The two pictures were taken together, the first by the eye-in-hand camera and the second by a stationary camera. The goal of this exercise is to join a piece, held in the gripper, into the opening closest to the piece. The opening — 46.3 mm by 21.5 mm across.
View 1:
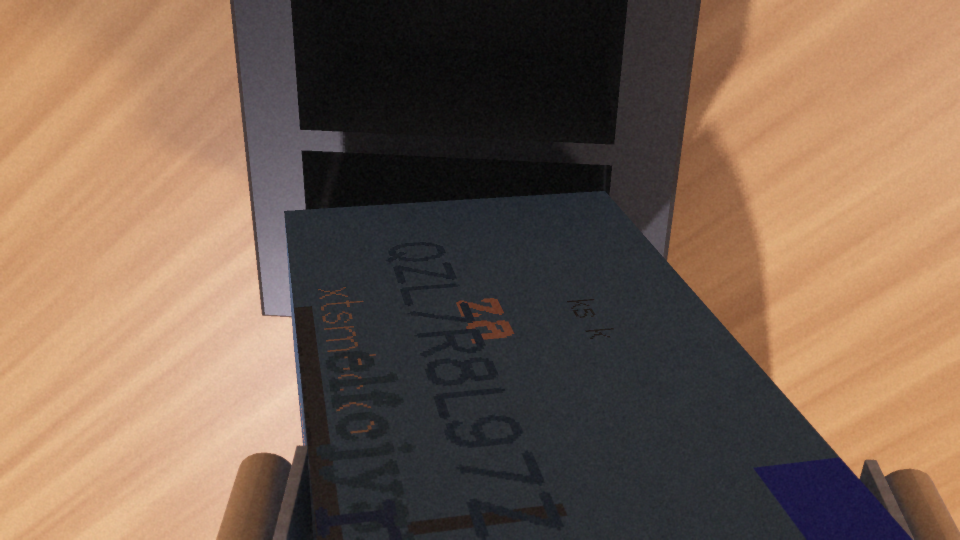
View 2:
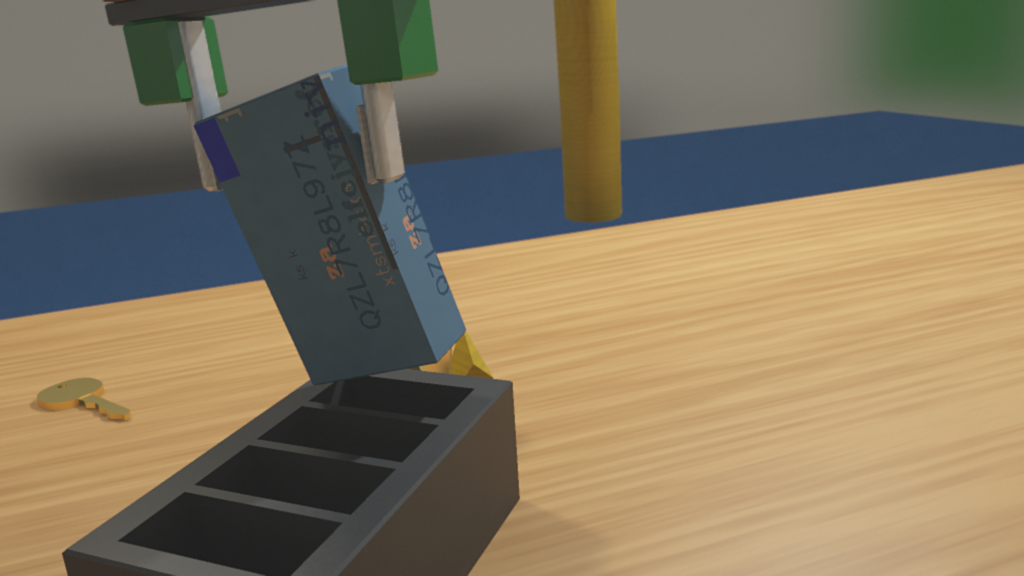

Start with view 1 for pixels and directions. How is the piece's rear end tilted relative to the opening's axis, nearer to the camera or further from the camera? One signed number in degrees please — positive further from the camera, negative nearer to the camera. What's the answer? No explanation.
-7

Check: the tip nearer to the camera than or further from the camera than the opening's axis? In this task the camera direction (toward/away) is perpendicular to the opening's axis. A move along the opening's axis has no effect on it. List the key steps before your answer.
View 1: tip at (448, 265), opening at (455, 222)
View 2: tip at (390, 359), opening at (391, 394)
Let g be the gap along the axis, d the offset away from view 1's camera, and s the offset to the right in view 1
s ≈ 0.3 mm
In view 1 it looks 6.4 mm out along the axis: 0.47 g + 0.88 d = 6.4
In view 2 it looks 10.6 mm out along the axis: 0.91 g + 0.31 d + 0.27 s = 10.6
Solving: g = 11.1 mm, d = 1.3 mm
So: Further

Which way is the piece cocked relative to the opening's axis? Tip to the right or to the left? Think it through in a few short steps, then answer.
Tip at (448, 265)
50 mm back along its center line: (535, 471)
If it were straight, that would be at (401, 507)
The difference has a component of 124.3 px to the right
At about 9.75 px/mm, that's 124.3 / 9.75 = 12.7 mm
Its rear end leans asin(12.7 / 50) = 15° that way, so its tip points to the left
So: Left
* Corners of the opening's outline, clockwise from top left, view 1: (301, 150), (612, 165), (600, 289), (310, 274)
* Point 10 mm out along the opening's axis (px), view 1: (448, 253)
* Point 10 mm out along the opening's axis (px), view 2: (388, 364)
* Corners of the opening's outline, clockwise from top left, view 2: (308, 401), (346, 373), (475, 388), (444, 419)
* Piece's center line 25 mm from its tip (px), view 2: (358, 285)
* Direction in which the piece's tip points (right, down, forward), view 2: [0.34, 0.90, 0.27]
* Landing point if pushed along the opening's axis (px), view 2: (393, 393)
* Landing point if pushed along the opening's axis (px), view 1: (455, 229)

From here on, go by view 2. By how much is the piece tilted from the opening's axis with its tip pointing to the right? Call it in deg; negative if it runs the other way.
16

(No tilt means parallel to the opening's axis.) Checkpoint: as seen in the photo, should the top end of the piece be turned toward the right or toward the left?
right

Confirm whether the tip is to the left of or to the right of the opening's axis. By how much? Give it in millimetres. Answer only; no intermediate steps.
Right, 0.7 mm
